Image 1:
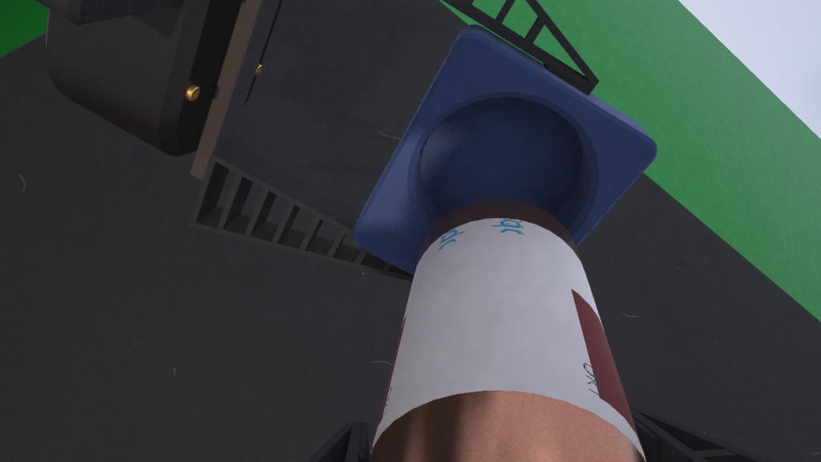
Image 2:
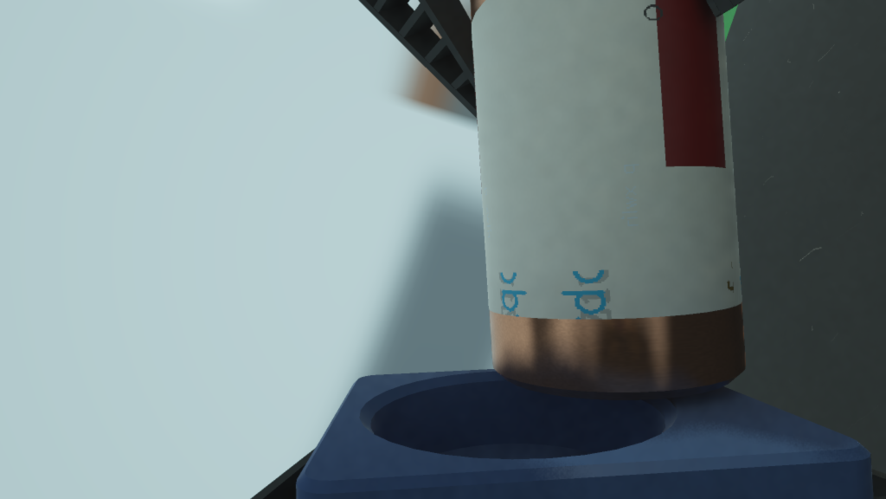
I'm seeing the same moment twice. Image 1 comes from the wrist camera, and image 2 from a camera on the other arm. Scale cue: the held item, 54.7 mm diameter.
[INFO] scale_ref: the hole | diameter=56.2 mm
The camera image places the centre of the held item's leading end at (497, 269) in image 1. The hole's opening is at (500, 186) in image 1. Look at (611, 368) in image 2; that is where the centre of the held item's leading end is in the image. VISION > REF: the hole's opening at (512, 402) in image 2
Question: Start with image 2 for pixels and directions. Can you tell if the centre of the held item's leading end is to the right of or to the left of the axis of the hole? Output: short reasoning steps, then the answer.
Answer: Leading end at (611, 368), hole at (512, 402)
Gap along the axis ≈ 2.4 mm
Pushed straight in, it lands at (611, 378)
Its miss has a component of 99.5 px right
Scale that way ≈ 4.75 px/mm
Offset = 99.5 / 4.75 = 20.9 mm
Answer: right
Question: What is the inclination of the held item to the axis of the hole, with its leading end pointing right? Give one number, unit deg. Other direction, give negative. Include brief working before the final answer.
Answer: Leading end at (611, 368)
50 mm back along its center line: (597, 152)
If it were straight, that would be at (600, 153)
The difference has a component of 3.8 px left
At about 4.45 px/mm, that's 3.8 / 4.45 = 0.9 mm
Its back end leans asin(0.9 / 50) = 1° that way, so its leading end points right
Answer: +1
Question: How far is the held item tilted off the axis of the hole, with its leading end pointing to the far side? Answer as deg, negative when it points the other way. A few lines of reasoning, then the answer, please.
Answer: If it were straight, the held item would be seen about 79° from end-on
It's seen about 77° from end-on
Its back end leans 79 - 77 = 2° to the near side, so its leading end points to the far side
Answer: +2
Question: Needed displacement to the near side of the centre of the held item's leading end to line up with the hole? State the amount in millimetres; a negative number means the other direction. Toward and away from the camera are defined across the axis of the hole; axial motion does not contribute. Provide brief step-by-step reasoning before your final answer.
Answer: Image 2: leading end at (611, 368), hole at (512, 402)
Image 1: leading end at (497, 269), hole at (500, 186)
Let g be the gap along the axis, d the offset away from image 2's camera, and s the offset to the right in image 2
s ≈ 20.9 mm
In image 2 it looks 7.3 mm out along the axis: 0.97 g + 0.26 d - 0.03 s = 7.3
In image 1 it looks -3.1 mm across the axis (right is positive): 0.62 d - 0.78 s = -3.1
Solving: g = 2.5 mm, d = 21.3 mm
Answer: +21.3
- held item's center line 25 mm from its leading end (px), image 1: (498, 314)
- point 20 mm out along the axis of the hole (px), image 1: (502, 216)
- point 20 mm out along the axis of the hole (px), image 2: (508, 301)
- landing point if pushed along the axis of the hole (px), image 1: (496, 265)
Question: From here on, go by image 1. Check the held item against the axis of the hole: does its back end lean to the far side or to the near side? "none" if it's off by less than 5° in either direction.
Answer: none
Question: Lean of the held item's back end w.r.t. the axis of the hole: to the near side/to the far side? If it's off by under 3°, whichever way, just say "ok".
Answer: ok
